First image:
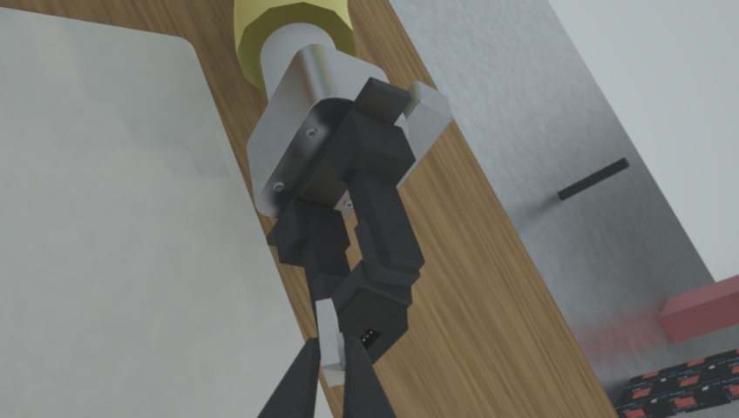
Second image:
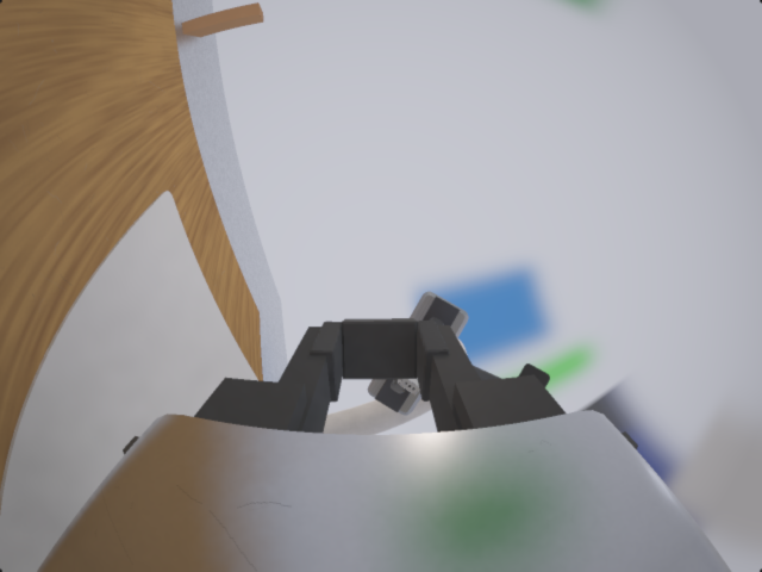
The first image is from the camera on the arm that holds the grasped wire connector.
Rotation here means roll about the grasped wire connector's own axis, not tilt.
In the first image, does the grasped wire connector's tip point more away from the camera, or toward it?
Away

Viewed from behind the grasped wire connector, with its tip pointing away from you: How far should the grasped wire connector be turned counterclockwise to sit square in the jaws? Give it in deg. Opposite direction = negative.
-8

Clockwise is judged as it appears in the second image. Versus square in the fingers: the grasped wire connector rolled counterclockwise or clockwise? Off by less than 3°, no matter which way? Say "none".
Clockwise

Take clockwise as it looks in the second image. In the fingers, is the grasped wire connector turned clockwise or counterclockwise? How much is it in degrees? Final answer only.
Clockwise, 8°
